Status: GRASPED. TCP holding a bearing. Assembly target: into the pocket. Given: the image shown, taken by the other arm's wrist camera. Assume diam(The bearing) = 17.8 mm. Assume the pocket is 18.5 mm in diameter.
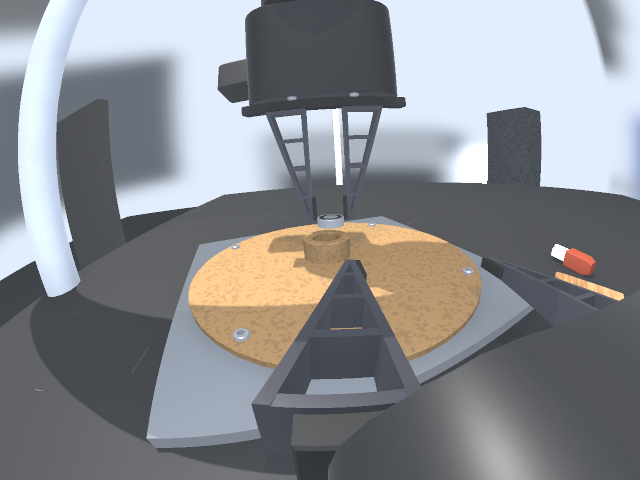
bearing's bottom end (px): [330, 224]
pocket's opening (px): [326, 236]
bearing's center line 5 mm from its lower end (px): [330, 217]
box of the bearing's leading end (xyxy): [317, 221, 344, 228]
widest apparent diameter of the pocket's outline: 28 px
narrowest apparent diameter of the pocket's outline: 9 px
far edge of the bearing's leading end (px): [330, 221]
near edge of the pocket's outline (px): [326, 241]
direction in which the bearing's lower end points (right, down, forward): [0.06, 0.95, 0.32]
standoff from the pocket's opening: 6.9 mm
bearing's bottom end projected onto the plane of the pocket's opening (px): [331, 234]
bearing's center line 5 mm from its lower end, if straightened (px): [330, 217]
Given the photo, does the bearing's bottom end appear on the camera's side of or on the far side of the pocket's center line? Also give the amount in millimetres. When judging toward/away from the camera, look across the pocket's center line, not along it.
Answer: far side, 2.8 mm
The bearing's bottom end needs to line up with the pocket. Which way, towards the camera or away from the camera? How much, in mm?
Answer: towards, 2.8 mm
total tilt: 0°
